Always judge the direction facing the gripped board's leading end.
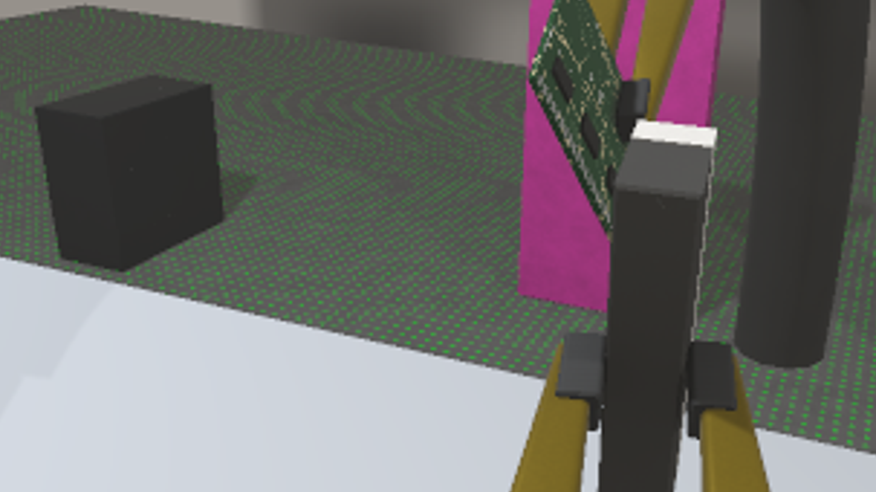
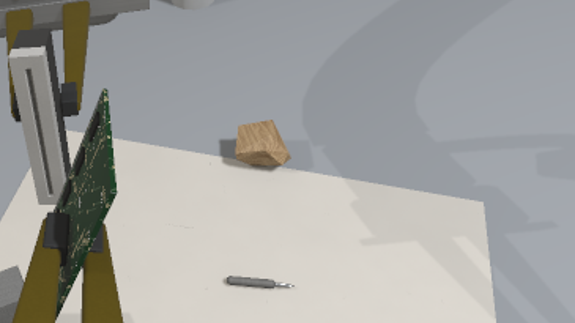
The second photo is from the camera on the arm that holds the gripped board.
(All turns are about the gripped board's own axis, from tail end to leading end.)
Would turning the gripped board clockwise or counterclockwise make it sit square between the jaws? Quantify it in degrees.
14° clockwise
